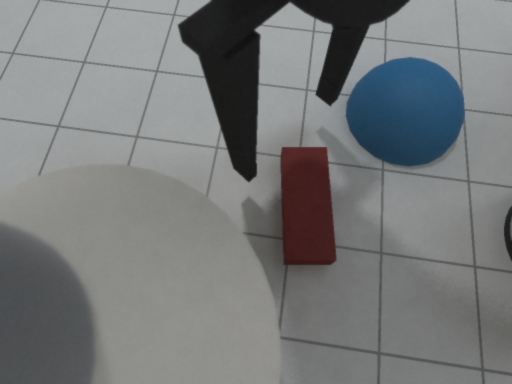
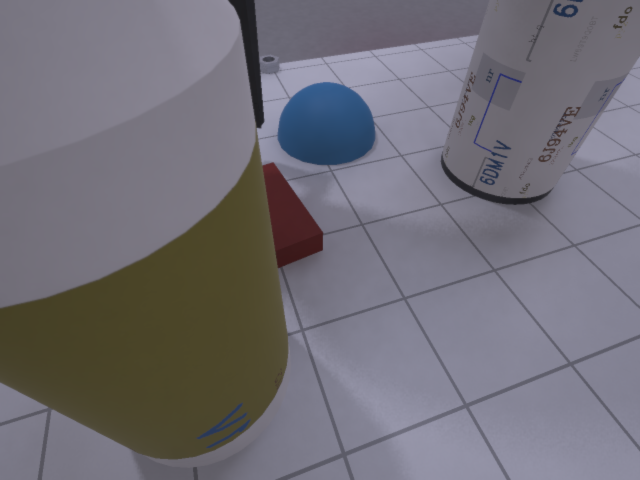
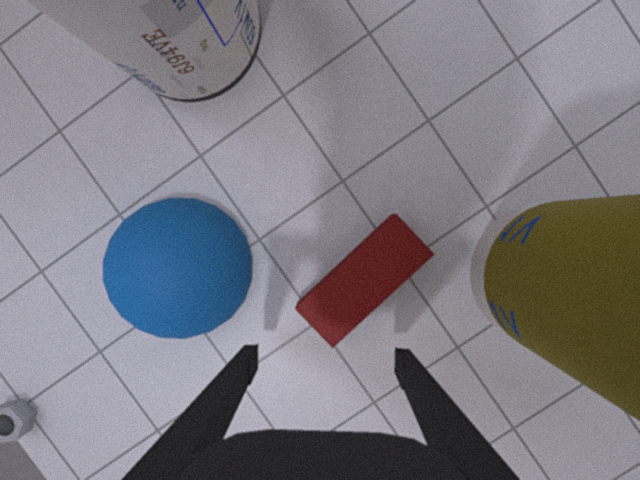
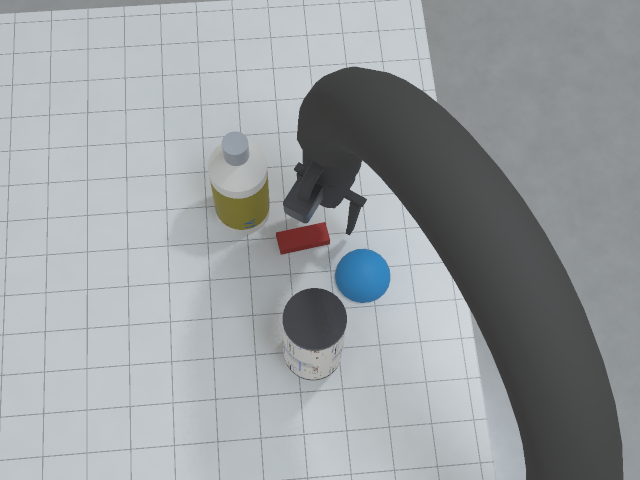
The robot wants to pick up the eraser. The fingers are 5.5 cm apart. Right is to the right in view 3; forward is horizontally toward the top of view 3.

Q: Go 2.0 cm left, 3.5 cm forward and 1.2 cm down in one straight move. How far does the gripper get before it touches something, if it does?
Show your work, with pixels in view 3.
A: Path of the gripper's tip: (326, 357) to (279, 268)
Height above the table: 2.4 cm to 1.2 cm
After 2.2 cm, a finger hits the dome at (222, 297).
Answer: About 2.2 cm
